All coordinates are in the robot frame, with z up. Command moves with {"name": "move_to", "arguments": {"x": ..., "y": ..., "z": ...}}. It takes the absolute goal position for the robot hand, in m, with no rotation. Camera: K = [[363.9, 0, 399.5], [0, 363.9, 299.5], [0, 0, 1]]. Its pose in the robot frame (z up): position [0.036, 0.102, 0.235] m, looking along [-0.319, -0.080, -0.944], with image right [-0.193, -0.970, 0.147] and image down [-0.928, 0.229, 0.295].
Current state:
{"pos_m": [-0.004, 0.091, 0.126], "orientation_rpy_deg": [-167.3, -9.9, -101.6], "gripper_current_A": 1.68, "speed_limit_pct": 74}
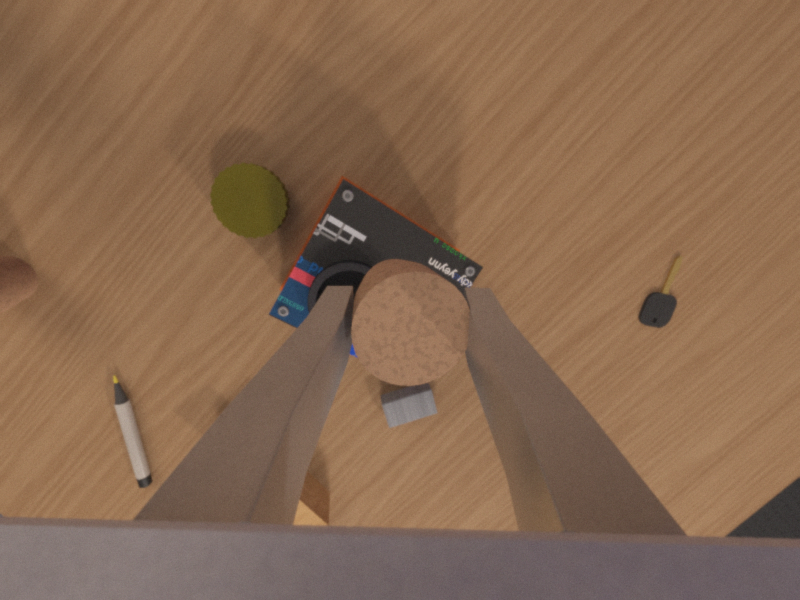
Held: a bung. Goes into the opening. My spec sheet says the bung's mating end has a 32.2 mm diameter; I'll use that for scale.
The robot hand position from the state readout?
[-0.004, 0.091, 0.126]
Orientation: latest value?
[-167.3, -9.9, -101.6]
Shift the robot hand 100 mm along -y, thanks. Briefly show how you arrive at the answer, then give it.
Now at [-0.004, 0.091, 0.126]
Move by [0.000, -0.100, 0.000]
x: -0.004 + 0.000 = -0.004
y: 0.091 - 0.100 = -0.009
z: 0.126 + 0.000 = 0.126
Final answer: {"name": "move_to", "arguments": {"x": -0.004, "y": -0.009, "z": 0.126}}
